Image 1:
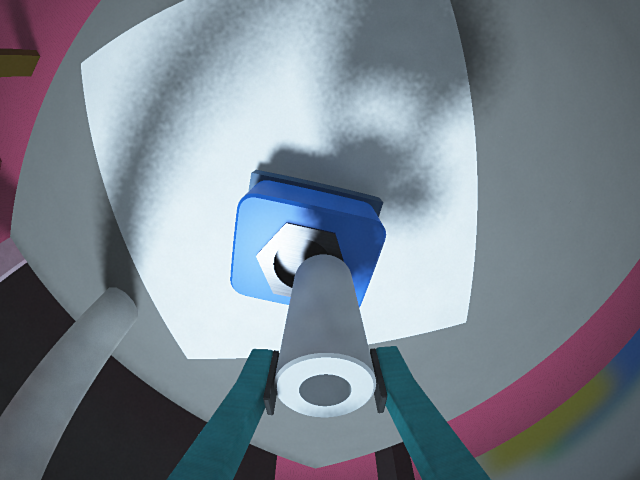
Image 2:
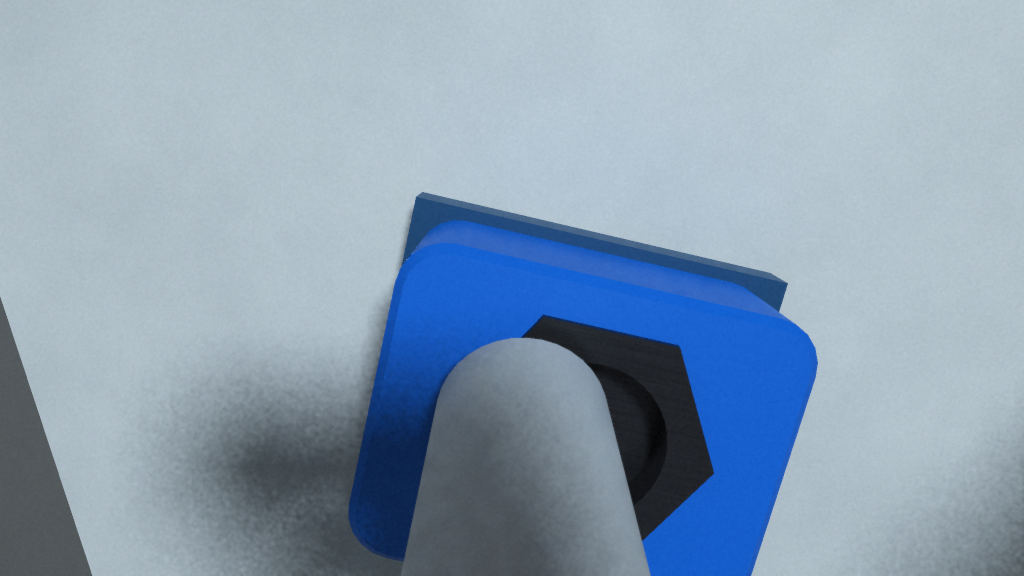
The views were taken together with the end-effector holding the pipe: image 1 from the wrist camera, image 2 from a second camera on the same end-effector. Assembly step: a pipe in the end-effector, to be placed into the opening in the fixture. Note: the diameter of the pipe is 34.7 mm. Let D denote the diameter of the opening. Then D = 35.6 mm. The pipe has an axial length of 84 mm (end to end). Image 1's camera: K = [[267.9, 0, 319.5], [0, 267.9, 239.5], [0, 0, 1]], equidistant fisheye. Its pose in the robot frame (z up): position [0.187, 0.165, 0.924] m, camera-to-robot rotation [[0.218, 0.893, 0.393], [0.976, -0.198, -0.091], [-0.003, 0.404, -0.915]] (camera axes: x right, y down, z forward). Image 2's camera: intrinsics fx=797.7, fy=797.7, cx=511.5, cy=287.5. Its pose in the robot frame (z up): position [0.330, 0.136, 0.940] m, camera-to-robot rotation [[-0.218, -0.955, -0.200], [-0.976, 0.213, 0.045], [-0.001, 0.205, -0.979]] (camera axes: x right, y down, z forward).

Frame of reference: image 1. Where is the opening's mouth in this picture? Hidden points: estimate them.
(302, 265)

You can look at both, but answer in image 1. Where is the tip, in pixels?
(323, 281)

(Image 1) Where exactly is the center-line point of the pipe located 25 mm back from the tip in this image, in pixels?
(323, 302)

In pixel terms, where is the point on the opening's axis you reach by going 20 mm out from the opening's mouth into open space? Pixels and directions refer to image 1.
(299, 284)

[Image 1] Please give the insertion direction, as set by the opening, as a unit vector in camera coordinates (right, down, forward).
[0.00, -0.40, 0.91]

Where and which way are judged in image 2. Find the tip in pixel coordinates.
(521, 418)

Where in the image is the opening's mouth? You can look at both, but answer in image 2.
(582, 444)

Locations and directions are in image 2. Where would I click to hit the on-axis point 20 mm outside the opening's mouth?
(591, 487)

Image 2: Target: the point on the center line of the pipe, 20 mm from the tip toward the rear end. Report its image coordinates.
(522, 470)

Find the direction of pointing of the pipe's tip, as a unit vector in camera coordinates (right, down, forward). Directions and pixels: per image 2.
[0.00, -0.31, 0.95]

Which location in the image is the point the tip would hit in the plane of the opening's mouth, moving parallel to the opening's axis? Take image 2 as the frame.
(521, 409)

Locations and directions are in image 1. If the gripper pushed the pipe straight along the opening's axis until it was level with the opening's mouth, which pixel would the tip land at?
(323, 276)

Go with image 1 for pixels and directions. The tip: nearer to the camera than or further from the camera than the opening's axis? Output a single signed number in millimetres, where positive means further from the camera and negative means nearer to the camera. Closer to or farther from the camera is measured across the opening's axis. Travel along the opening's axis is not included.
7

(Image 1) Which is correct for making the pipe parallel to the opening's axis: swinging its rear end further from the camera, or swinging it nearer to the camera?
Further

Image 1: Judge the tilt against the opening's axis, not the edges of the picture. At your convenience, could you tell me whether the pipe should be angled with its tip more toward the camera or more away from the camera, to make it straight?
Toward

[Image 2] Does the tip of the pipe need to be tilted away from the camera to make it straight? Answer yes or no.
yes
